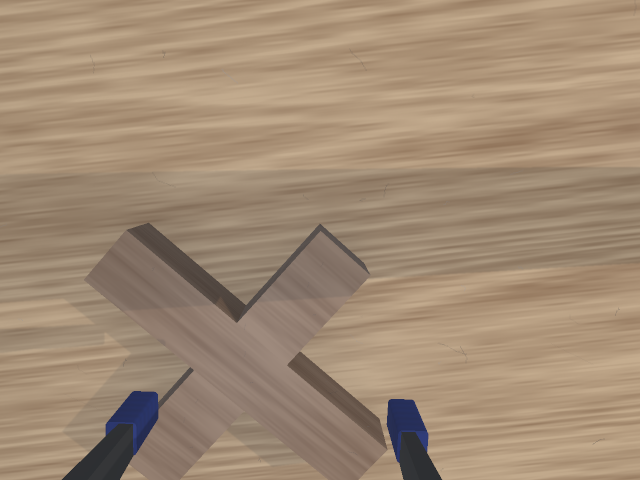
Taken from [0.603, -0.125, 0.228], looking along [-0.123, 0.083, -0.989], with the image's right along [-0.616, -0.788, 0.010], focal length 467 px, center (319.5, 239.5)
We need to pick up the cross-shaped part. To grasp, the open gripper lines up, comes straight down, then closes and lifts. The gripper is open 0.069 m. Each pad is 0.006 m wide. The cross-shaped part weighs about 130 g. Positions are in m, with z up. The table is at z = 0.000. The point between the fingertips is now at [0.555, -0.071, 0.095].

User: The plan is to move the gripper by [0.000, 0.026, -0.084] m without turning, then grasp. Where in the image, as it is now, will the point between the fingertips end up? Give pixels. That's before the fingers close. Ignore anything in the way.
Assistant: [246, 352]

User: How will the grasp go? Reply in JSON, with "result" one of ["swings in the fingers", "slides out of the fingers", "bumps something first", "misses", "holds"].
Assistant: {"result": "holds"}

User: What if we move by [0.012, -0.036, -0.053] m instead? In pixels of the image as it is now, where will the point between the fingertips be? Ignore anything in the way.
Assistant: [334, 269]

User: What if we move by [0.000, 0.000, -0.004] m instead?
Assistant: [275, 401]
